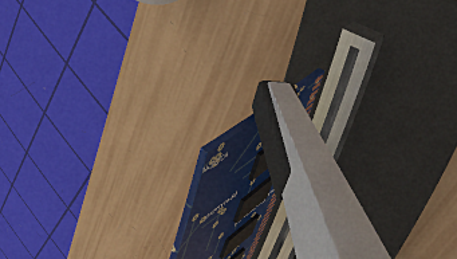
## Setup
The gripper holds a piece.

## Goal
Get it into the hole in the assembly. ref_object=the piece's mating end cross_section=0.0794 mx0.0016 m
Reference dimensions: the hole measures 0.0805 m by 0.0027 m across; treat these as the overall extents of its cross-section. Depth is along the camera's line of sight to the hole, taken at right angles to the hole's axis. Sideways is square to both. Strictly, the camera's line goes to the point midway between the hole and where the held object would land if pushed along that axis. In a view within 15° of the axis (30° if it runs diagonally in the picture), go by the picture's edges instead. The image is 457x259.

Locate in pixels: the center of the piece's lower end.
(276, 192)
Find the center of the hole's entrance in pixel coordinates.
(310, 171)
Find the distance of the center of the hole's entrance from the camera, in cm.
16.2 cm
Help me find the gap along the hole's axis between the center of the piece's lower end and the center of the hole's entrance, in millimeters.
15.0 mm
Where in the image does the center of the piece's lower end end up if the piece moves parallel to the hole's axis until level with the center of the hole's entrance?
(303, 167)
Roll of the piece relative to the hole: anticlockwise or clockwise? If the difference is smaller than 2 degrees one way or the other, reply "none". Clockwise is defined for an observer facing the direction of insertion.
none
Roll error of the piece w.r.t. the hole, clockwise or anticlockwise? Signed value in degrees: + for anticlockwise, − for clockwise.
-1
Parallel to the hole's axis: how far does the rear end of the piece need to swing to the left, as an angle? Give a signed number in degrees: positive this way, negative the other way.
-1
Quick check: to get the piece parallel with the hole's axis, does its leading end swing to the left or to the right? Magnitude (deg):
Left, 1 degree
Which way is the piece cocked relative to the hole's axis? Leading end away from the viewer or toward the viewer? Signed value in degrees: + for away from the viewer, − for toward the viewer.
-2
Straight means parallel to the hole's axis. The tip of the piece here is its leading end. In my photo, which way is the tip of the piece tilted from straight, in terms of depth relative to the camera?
Toward the camera
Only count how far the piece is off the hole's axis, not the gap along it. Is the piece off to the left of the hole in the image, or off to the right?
It's off to the left.
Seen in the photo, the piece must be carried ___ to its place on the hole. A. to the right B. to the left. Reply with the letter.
A
